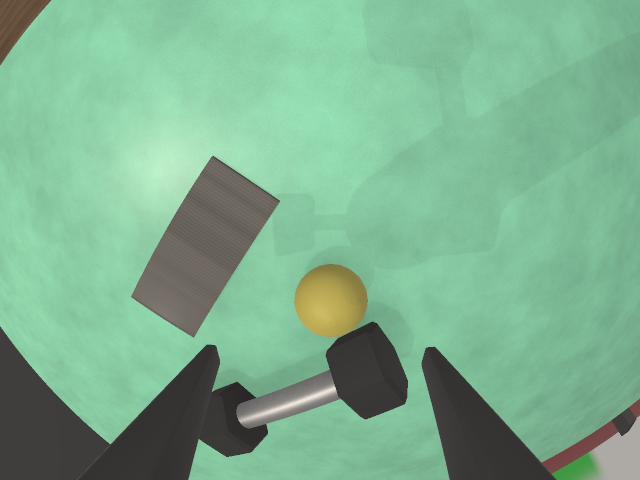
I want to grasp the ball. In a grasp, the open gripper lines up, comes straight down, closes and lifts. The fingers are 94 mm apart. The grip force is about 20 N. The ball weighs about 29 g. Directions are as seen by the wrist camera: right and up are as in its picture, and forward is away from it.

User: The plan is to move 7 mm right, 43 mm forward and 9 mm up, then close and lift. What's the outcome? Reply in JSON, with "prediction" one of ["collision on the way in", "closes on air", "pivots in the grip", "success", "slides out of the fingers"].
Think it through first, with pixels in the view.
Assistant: Open fingertips: [251, 314] and [411, 315]
Their height above the table: 40 mm
Way in: clear.
The fingers overlap it by 5 mm from their tips.
They meet a corner or a slope.
That's too steep for friction to hold.
Answer: {"prediction": "slides out of the fingers"}

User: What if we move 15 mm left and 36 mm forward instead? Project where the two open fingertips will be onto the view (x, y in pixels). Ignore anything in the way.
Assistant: [212, 330] and [377, 334]

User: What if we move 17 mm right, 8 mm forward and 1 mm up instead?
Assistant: [256, 348] and [450, 345]

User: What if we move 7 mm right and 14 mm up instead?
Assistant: [231, 324] and [440, 325]

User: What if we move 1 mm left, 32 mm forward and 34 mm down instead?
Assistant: [238, 387] and [399, 389]
